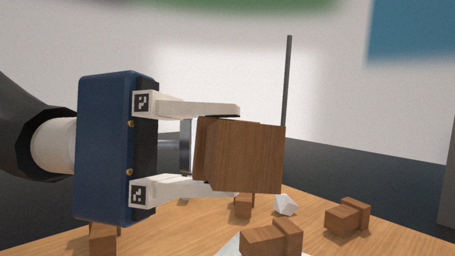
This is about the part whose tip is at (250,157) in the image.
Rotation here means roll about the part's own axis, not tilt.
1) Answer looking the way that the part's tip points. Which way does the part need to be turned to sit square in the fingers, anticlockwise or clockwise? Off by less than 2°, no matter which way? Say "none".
clockwise
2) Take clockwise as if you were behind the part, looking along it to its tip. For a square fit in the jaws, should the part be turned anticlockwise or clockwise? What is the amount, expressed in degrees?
4° clockwise
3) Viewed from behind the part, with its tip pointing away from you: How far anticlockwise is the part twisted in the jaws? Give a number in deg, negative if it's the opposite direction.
4
